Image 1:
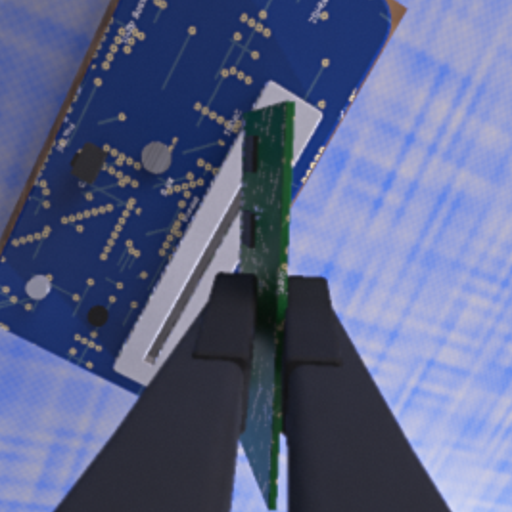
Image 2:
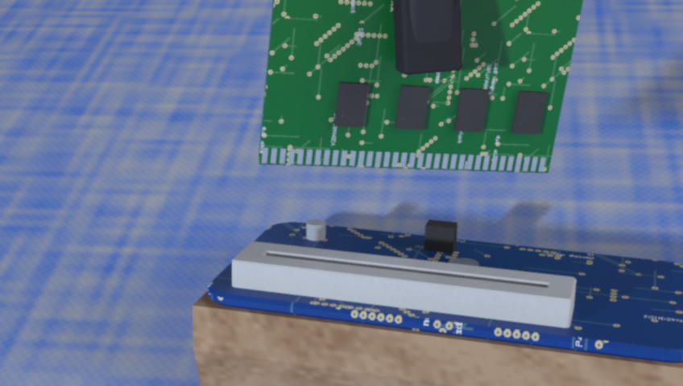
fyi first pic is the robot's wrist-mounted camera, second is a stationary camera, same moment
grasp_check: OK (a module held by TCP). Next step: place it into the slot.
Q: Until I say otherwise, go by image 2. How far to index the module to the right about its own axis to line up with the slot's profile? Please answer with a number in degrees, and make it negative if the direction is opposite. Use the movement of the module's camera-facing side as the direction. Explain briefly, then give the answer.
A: Across its leading end, its midline runs from (264, 163) to (541, 171)
Matched to the slot, that would run from (270, 139) to (551, 197)
So it's rolled about 28° to the right
So: -28
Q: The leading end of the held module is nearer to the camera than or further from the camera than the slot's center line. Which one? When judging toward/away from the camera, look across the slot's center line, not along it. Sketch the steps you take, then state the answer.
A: Leading end at (407, 167), slot at (401, 268)
Gap along the axis ≈ 27.3 mm
Pushed straight in, it lands at (403, 278)
Its miss has a component of 10.2 px nearer to the camera
Scale that way ≈ 1.51 px/mm
Offset = 10.2 / 1.51 = 6.8 mm
So: nearer
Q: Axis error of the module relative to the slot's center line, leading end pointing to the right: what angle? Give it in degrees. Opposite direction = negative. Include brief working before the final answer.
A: Leading end at (407, 167)
20 mm back along its center line: (419, 84)
If it were straight, that would be at (410, 82)
The difference has a component of 9.2 px to the right
At about 4.48 px/mm, that's 9.2 / 4.48 = 2.1 mm
Its tail end leans asin(2.1 / 20) = 6° that way, so its leading end points to the left
So: -6
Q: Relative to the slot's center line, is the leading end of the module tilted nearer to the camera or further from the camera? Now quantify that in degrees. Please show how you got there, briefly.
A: If it were straight, the module would be seen about 74° from end-on
It's seen about 69° from end-on
Its tail end leans 74 - 69 = 5° nearer to the camera, so its leading end points further from the camera
So: 5 degrees further
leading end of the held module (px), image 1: (241, 280)
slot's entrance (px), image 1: (211, 248)
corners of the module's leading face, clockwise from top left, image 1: (242, 120), (250, 120), (241, 422), (234, 422)
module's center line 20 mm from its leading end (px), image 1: (257, 296)
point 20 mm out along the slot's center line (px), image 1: (211, 265)
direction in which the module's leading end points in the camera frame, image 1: [-0.16, -0.29, 0.94]
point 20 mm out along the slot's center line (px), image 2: (404, 189)
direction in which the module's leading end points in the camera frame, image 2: [-0.12, 0.92, 0.38]
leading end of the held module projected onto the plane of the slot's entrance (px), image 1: (237, 254)
